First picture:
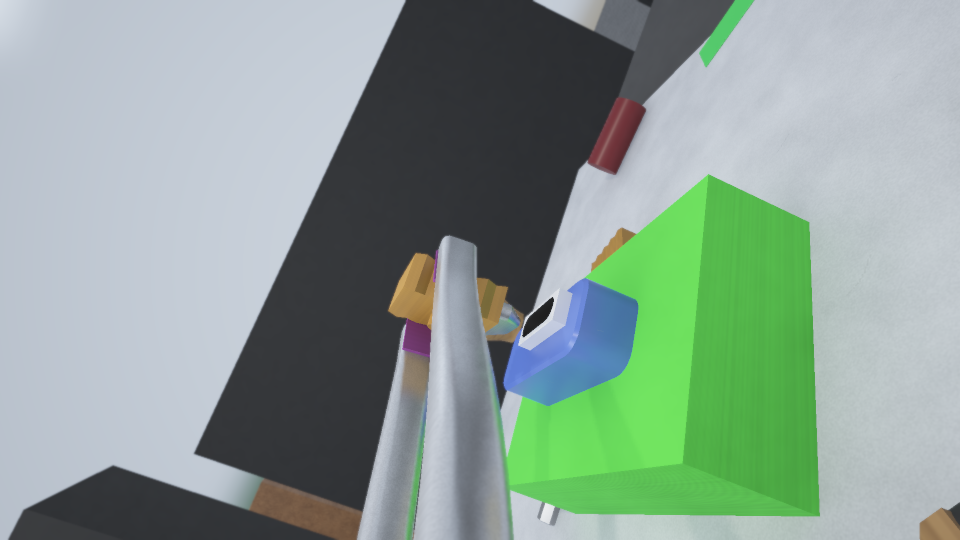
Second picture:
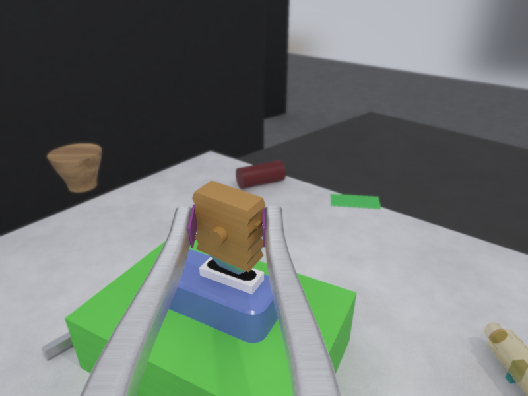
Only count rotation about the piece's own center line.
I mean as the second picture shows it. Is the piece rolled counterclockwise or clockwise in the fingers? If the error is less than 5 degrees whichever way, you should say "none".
Clockwise
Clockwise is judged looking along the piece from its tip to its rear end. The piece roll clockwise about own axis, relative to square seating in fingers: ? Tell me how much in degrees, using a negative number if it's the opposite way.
-31
